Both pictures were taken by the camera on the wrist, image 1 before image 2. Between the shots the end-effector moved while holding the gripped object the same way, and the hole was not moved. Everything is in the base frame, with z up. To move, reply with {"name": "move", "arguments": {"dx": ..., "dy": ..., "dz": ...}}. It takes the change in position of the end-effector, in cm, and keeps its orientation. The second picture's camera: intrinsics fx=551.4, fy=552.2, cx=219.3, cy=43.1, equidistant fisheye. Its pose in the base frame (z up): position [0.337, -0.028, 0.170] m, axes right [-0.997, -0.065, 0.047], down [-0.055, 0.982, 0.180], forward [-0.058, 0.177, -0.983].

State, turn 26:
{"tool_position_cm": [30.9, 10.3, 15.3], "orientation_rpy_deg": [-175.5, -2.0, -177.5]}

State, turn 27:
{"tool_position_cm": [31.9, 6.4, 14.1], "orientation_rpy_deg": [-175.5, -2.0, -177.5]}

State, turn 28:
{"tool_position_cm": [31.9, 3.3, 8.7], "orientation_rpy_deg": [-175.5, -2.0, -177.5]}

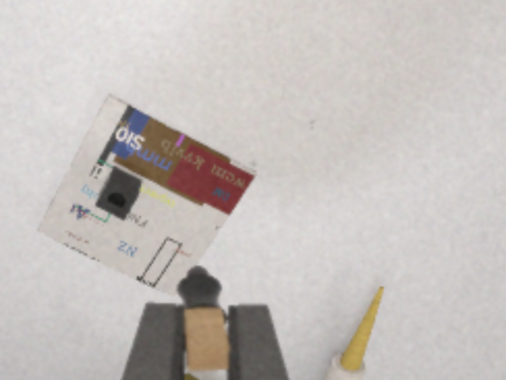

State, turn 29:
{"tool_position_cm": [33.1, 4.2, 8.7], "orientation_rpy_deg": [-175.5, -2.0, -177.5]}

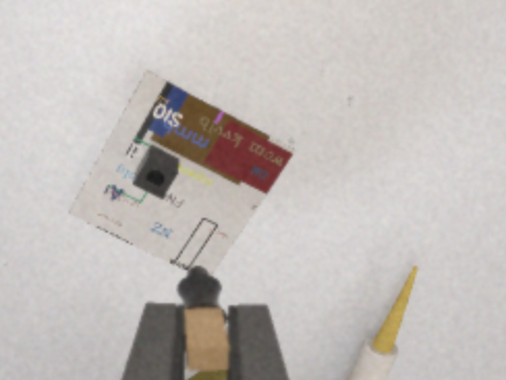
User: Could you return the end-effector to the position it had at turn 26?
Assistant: {"name": "move", "arguments": {"dx": -2.2, "dy": 6.1, "dz": 6.6}}

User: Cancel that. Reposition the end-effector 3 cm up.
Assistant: {"name": "move", "arguments": {"dx": 0.0, "dy": 0.0, "dz": 3.0}}
